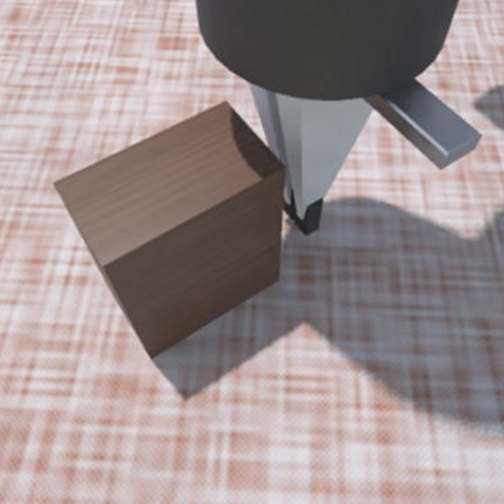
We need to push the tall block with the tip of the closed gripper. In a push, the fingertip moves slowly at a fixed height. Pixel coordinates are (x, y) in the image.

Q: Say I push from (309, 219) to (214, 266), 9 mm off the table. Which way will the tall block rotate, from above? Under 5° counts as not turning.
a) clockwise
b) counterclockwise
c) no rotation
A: c
